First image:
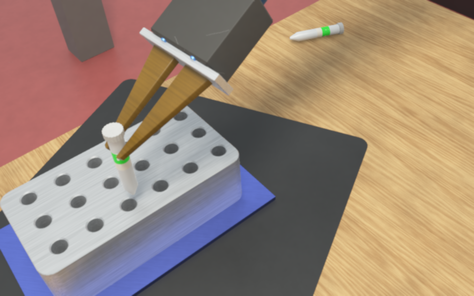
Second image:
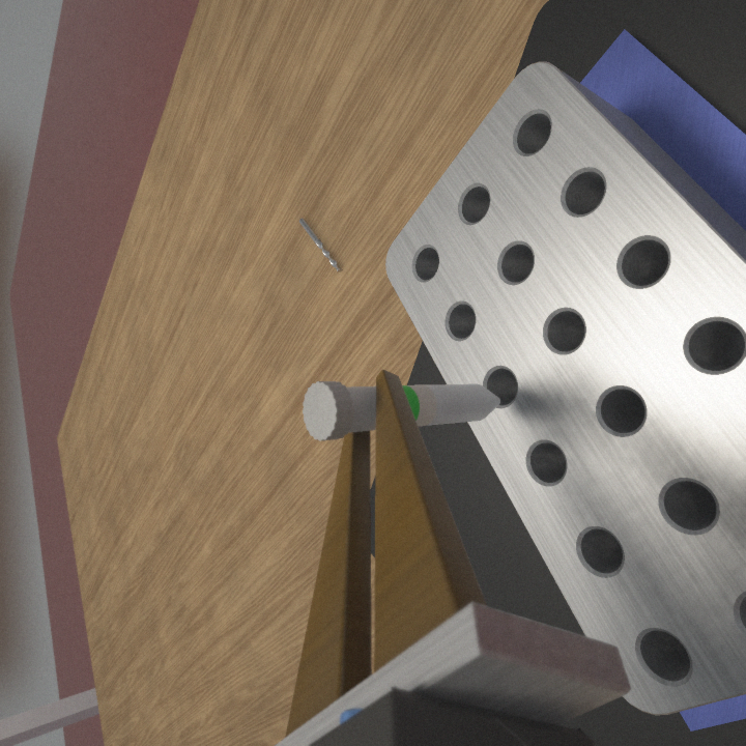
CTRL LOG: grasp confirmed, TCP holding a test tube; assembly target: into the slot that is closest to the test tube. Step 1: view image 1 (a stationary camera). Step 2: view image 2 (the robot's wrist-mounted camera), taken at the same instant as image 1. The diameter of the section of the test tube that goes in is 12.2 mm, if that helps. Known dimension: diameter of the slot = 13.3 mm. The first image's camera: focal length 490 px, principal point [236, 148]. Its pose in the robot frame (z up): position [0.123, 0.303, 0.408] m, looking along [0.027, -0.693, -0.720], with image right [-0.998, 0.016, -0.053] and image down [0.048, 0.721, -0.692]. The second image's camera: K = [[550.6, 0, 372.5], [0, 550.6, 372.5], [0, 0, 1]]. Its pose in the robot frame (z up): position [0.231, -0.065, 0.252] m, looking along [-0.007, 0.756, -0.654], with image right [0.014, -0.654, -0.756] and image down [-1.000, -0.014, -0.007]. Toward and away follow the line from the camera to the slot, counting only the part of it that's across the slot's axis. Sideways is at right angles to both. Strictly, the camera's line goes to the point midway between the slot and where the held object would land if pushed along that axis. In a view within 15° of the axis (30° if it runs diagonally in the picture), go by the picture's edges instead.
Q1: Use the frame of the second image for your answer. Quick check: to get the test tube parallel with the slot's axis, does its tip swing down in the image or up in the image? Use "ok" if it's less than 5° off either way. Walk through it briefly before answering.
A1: Tip at [496, 401]
50 mm back along its center line: [388, 407]
If it were straight, that would be at [389, 406]
The difference has a component of 1.3 px down in the image
At about 3.53 px/mm, that's 1.3 / 3.53 = 0.4 mm
Its tail end leans asin(0.4 / 50) = 0° that way
So: ok
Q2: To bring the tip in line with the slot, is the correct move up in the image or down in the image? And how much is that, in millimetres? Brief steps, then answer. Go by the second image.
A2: Tip at [496, 401], slot at [499, 387]
Gap along the axis ≈ 7.8 mm
Pushed straight in, it lands at [510, 400]
Its miss has a component of 14.0 px down in the image
Scale that way ≈ 2.82 px/mm
Offset = 14.0 / 2.82 = 5.0 mm
So: 5.0 mm up
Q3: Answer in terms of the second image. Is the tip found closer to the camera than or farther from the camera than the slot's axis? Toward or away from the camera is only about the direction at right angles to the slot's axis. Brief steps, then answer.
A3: The second image: tip at [496, 401], slot at [499, 387]
The first image: tip at [133, 193], slot at [128, 204]
Let g be the gap along the axis, d the offset away from the second image's camera, and s the offset downward in the second image
s ≈ 5.0 mm
In the second image it looks 1.1 mm out along the axis: 0.59 g + 0.81 d - 0.02 s = 1.1
In the first image it looks 6.9 mm out along the axis: 0.64 g - 0.73 d - 0.24 s = 6.9
Solving: g = 7.8 mm, d = -4.2 mm
So: Closer
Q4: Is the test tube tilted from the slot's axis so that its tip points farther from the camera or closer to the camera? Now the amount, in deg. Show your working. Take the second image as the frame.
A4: Tip at [496, 401]
50 mm back along its center line: [388, 407]
If it were straight, that would be at [389, 406]
The difference has a component of 1.3 px farther from the camera
At about 2.38 px/mm, that's 1.3 / 2.38 = 0.5 mm
Its tail end leans asin(0.5 / 50) = 1° that way, so its tip points closer to the camera
So: 1° closer
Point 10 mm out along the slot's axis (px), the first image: [126, 196]
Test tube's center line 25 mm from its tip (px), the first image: [126, 173]
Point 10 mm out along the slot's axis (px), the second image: [482, 387]
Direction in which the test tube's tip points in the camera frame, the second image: [0.76, 0.00, 0.65]
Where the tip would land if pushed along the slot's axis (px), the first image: [135, 199]
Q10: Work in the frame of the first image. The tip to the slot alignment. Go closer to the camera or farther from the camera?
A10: Closer
